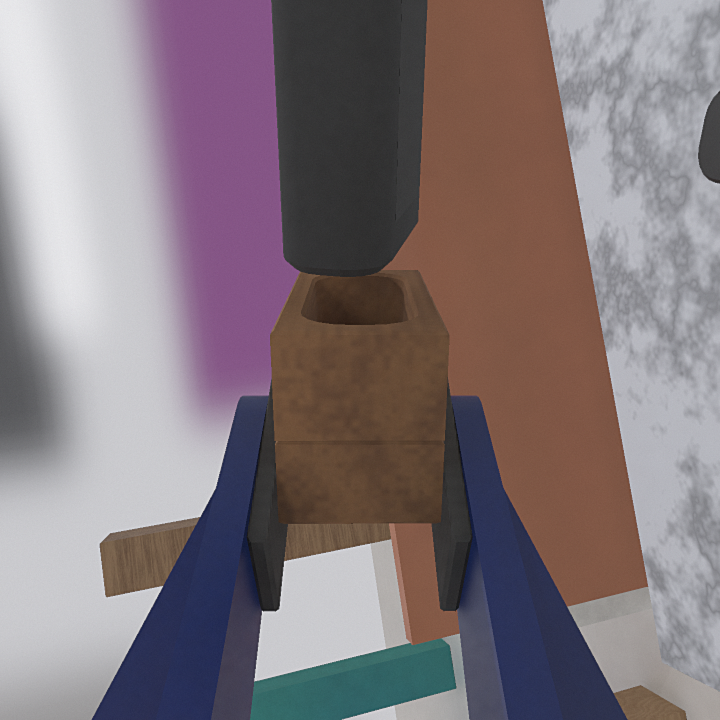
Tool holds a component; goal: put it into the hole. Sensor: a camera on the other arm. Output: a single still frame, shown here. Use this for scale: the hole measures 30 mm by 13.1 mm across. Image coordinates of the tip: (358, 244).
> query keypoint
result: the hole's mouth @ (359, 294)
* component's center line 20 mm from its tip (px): (358, 70)
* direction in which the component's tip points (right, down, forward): [-0.01, 0.91, 0.42]
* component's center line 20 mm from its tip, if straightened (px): (357, 71)
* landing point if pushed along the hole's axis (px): (358, 298)
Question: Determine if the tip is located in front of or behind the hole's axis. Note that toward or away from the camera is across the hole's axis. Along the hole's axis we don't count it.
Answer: in front
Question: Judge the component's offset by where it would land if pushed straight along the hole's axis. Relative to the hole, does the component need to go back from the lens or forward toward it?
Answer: Back from the lens, 2.4 mm.
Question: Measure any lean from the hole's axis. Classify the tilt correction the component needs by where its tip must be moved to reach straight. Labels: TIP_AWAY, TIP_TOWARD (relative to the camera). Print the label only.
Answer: TIP_TOWARD
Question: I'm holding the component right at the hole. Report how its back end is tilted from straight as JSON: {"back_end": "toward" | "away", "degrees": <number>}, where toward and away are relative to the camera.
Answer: {"back_end": "toward", "degrees": 6}
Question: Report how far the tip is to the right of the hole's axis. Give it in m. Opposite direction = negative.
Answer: -0.0002
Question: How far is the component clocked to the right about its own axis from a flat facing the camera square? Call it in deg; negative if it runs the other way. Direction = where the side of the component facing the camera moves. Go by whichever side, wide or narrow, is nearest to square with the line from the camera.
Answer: -13
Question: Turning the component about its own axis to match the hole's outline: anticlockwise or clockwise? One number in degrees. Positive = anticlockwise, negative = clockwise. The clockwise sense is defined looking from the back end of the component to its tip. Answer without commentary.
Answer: 13
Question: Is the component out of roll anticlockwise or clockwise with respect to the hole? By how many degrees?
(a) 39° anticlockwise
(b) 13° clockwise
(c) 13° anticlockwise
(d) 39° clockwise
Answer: b
